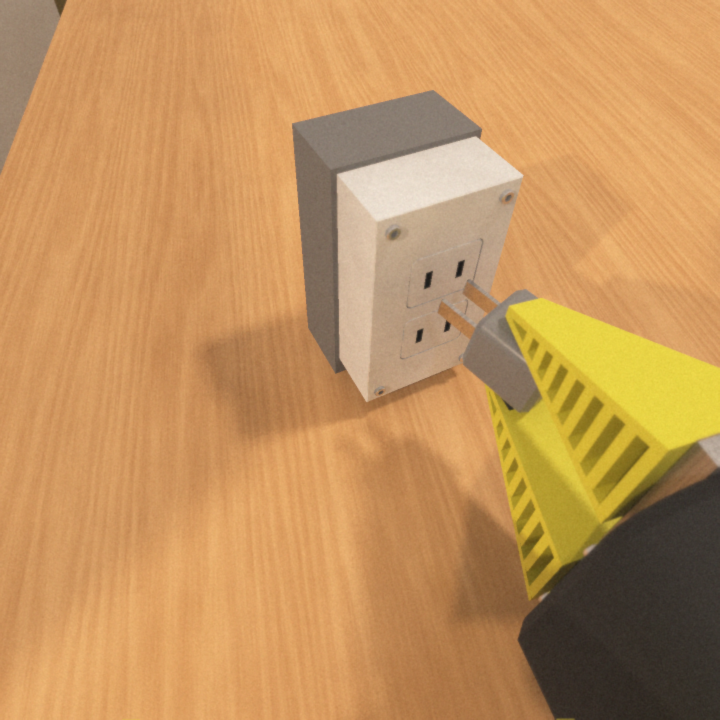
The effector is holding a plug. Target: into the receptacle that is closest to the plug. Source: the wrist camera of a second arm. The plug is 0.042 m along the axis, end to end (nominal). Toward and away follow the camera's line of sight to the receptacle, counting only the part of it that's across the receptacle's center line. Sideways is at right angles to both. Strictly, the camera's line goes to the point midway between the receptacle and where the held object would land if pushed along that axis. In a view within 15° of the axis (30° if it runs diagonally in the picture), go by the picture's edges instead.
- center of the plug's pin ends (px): [452, 295]
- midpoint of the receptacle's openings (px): [444, 274]
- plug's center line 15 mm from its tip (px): [488, 323]
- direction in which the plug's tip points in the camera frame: [-0.68, -0.64, 0.36]
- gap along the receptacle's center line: 9.8 mm
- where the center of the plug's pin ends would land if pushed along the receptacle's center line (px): [437, 277]
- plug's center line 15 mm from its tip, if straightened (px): [479, 325]

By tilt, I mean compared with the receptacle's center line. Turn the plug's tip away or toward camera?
away

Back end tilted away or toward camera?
away

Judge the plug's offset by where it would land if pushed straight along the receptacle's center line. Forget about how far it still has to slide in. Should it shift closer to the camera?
No

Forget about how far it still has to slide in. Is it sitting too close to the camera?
Yes

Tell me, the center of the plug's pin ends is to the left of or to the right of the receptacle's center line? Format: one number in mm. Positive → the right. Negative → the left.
-2.3

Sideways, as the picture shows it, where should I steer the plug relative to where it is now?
Further right

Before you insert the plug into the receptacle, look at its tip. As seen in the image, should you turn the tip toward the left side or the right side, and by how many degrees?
The right side, 10 degrees
